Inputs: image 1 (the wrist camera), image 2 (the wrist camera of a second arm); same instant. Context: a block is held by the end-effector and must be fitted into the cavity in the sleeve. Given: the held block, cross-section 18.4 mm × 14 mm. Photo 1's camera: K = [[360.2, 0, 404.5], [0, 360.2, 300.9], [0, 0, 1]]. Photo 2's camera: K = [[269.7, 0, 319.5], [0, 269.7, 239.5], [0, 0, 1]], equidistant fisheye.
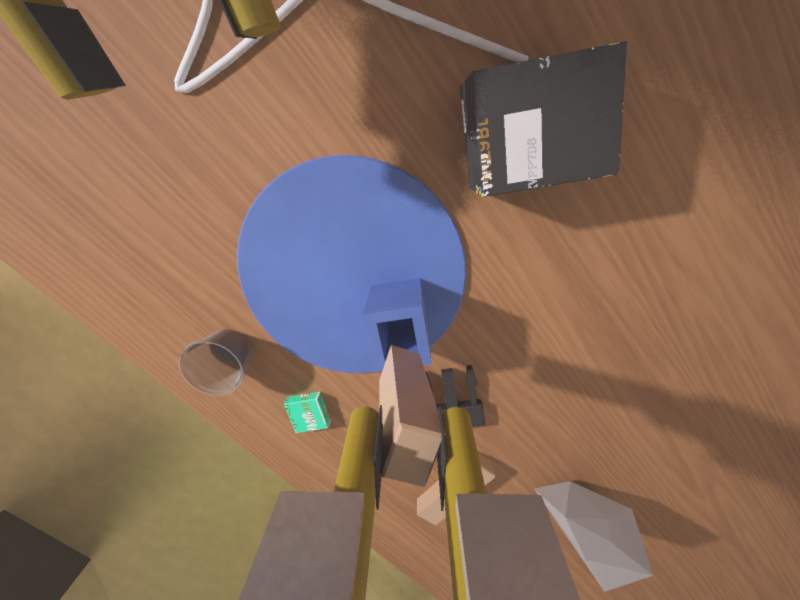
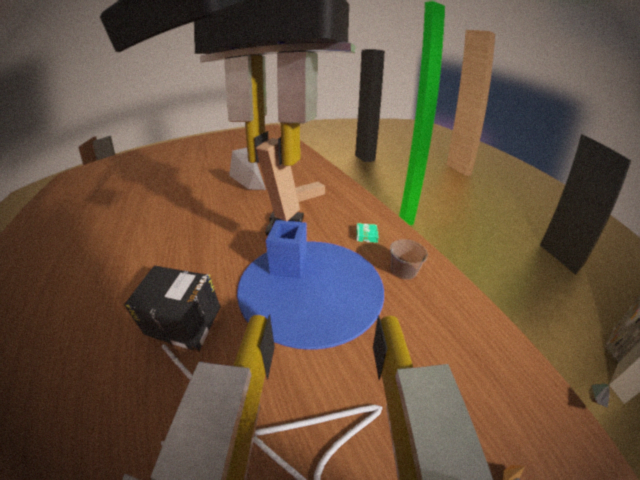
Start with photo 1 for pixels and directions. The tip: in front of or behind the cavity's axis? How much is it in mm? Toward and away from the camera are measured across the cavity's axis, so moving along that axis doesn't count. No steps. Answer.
behind, 5.8 mm
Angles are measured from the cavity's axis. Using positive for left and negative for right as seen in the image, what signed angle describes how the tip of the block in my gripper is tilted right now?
4°
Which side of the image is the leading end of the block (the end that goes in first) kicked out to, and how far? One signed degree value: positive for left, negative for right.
4°
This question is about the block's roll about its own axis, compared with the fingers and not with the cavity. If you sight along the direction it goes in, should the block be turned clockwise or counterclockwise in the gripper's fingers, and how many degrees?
Counterclockwise, 18 degrees
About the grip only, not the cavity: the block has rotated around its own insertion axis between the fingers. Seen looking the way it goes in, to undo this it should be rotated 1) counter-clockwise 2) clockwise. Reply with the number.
1
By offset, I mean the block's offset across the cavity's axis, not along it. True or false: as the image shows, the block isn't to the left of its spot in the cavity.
True
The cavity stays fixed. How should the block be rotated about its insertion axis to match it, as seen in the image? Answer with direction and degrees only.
counterclockwise 28 degrees
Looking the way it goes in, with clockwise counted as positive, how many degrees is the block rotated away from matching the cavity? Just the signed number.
+28
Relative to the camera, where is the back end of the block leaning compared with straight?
Toward the camera
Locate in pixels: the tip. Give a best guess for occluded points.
(399, 366)
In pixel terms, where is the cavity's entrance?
(398, 340)
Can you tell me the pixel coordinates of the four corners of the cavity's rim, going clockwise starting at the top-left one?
(376, 323), (412, 317), (419, 356), (384, 361)
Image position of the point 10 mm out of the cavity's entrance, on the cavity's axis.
(397, 350)
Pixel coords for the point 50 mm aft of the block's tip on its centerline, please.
(407, 422)
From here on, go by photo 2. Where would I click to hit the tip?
(287, 213)
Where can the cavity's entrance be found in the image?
(286, 231)
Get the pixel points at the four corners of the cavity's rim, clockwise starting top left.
(280, 223), (299, 225), (294, 239), (273, 237)
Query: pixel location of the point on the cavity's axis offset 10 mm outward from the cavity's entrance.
(286, 221)
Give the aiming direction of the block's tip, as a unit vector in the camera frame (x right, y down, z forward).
[0.12, 0.71, 0.70]
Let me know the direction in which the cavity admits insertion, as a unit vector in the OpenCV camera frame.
[-0.02, 0.81, 0.58]
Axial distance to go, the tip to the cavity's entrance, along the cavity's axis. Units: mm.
14.8 mm
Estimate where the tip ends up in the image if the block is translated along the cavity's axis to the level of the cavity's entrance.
(288, 227)
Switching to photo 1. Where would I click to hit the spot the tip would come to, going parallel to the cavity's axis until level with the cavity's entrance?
(400, 350)
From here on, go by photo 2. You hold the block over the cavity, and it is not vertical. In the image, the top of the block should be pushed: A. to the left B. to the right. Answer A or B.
B
